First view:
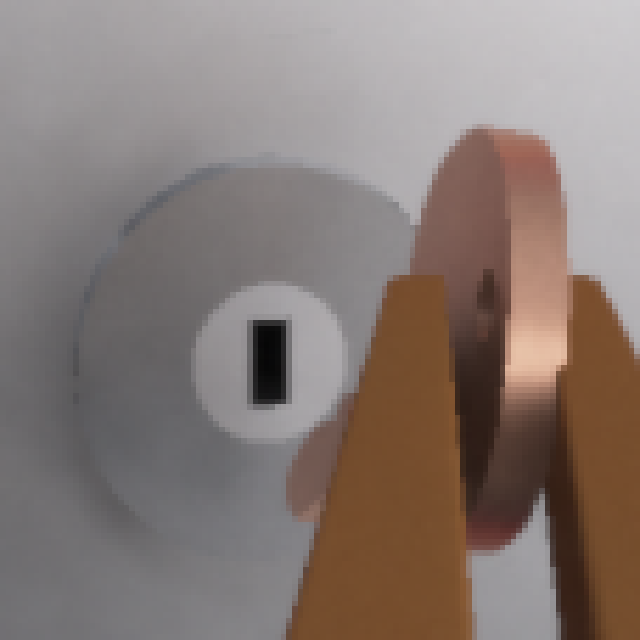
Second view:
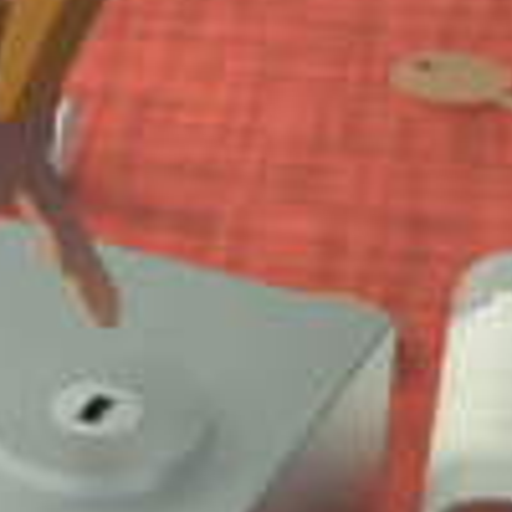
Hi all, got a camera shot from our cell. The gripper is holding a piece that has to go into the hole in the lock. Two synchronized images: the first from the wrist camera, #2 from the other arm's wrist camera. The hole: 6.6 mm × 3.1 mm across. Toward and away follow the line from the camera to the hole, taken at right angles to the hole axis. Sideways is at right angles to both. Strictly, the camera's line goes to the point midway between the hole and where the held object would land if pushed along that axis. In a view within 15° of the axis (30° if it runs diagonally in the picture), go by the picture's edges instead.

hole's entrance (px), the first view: (269, 362)
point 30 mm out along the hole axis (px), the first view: (316, 492)
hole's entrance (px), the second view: (95, 409)
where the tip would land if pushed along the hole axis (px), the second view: (107, 382)

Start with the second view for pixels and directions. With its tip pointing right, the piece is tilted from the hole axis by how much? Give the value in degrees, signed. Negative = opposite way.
19

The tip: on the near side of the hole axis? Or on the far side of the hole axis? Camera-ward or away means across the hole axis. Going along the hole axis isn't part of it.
far side

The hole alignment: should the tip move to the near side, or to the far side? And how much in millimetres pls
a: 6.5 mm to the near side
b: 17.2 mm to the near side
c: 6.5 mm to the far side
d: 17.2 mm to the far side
a
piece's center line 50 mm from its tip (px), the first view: (502, 317)
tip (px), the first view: (303, 486)
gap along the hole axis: 9.2 mm

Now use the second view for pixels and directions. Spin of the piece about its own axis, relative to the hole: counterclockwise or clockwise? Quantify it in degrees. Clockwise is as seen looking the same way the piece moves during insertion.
clockwise, 9°
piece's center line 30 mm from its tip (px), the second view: (29, 186)
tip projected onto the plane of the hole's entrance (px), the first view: (290, 446)
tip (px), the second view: (108, 323)
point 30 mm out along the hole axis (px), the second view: (99, 208)

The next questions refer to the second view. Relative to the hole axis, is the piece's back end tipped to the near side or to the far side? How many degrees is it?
near side, 23°

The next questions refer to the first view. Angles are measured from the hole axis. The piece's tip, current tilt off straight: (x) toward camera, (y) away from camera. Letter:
y

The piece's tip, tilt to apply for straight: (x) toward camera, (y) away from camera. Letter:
x
